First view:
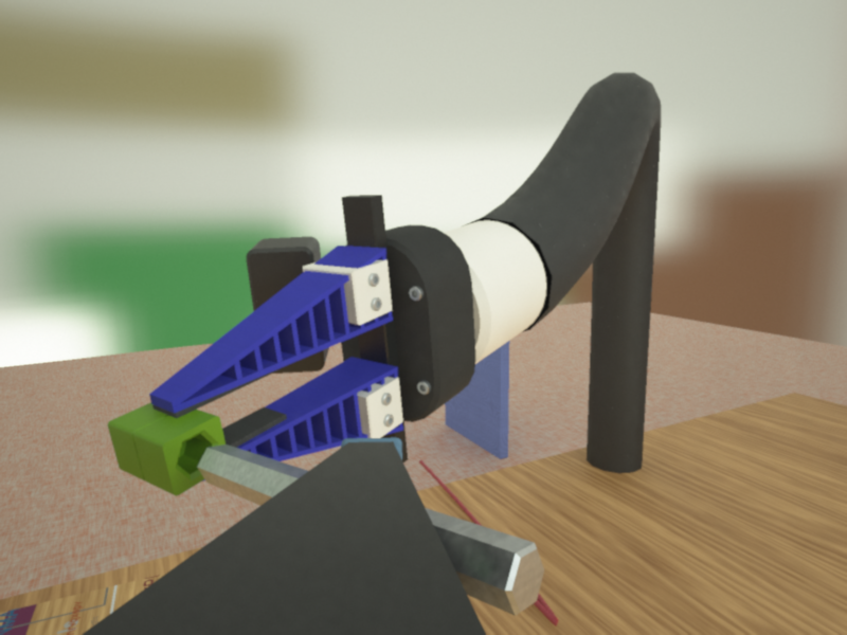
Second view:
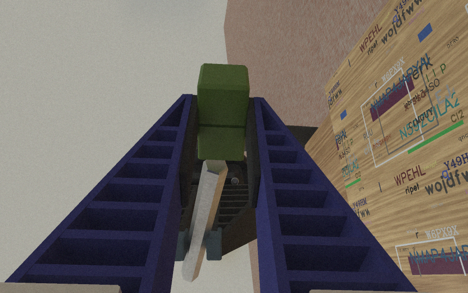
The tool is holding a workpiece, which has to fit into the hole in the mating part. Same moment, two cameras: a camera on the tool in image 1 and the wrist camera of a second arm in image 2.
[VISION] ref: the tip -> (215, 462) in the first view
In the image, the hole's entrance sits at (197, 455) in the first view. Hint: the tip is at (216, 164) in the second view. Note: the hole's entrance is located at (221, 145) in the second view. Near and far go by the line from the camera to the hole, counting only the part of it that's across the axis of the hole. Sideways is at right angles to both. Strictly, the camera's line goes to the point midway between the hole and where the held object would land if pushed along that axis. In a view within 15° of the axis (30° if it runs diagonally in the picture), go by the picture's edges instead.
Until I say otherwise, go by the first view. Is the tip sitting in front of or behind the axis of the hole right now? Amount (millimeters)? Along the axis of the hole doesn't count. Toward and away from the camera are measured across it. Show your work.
The first view: tip at (215, 462), hole at (197, 455)
The second view: tip at (216, 164), hole at (221, 145)
Let g be the gap along the axis, d the offset away from the first view's camera, and s the offset downward in the first view
s ≈ 0.1 mm
In the first view it looks 4.1 mm out along the axis: 0.64 g + 0.77 d = 4.1
In the second view it looks -1.5 mm across the axis (right is positive): 0.72 d + 0.69 s = -1.5
Solving: g = 9.0 mm, d = -2.2 mm
Final answer: 2.2 mm in front
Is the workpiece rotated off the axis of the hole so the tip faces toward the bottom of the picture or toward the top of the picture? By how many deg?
1° down
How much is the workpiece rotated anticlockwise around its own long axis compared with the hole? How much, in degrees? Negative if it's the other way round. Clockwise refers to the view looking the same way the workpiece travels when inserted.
-17
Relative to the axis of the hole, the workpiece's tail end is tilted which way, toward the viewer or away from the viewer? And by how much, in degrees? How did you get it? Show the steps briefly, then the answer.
If it were straight, the workpiece would be seen about 41° from end-on
It's seen about 30° from end-on
Its tail end leans 41 - 30 = 11° toward the viewer, so its tip points away from the viewer
Final answer: 11° toward
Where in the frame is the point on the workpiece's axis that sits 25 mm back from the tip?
(279, 486)
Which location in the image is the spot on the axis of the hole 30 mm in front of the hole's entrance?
(288, 491)
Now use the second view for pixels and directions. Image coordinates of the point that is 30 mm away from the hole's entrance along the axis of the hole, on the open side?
(218, 211)
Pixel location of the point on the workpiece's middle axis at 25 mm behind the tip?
(205, 208)
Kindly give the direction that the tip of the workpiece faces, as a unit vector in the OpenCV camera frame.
[0.20, -0.71, -0.67]
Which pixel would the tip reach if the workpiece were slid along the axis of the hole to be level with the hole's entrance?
(216, 142)
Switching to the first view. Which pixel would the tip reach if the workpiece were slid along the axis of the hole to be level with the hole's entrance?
(190, 452)
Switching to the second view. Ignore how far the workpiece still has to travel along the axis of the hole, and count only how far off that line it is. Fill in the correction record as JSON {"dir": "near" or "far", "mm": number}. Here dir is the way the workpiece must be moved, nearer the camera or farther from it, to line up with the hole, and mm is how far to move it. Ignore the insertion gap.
{"dir": "near", "mm": 1.7}
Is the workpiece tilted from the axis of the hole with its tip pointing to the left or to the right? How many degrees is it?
8° right
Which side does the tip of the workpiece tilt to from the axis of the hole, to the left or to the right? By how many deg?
8° right
